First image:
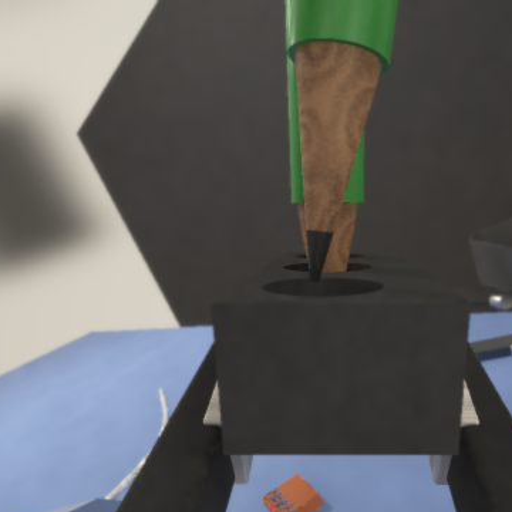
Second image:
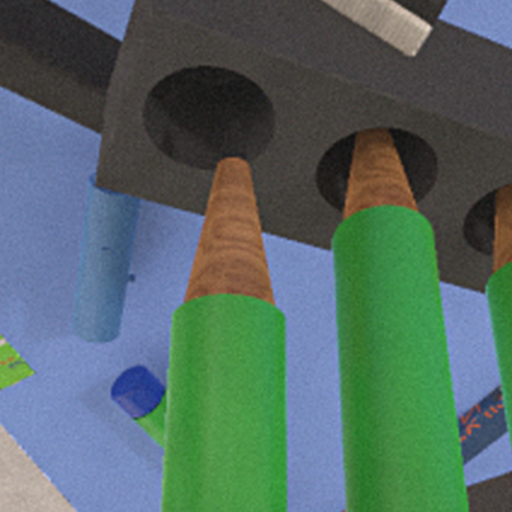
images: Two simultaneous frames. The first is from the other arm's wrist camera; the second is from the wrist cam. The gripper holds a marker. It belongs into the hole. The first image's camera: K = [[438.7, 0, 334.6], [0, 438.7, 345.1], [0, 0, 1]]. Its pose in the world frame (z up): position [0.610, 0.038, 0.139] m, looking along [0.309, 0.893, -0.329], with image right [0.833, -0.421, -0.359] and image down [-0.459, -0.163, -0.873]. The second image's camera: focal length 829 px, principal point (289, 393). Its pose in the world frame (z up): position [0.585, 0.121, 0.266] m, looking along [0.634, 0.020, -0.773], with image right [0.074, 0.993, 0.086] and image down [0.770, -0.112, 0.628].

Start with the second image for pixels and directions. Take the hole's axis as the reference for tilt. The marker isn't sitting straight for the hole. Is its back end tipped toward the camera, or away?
Away
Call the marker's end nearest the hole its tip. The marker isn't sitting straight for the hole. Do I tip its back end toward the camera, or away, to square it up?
Toward
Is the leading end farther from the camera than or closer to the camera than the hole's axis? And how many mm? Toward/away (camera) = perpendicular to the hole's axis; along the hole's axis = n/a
Closer, 1 mm
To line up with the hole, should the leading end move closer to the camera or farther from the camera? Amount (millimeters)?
Farther, 1 mm
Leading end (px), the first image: (314, 281)
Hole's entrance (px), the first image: (323, 285)
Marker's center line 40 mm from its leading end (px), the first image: (338, 57)
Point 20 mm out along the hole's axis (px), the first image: (321, 174)
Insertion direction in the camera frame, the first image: [0.00, 0.96, 0.28]
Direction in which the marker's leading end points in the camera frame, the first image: [-0.12, 0.96, 0.24]
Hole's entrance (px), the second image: (209, 121)
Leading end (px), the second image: (234, 121)
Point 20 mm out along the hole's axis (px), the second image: (205, 207)
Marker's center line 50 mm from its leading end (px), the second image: (227, 385)
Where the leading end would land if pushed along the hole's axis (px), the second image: (234, 120)
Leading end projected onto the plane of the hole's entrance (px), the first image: (314, 282)
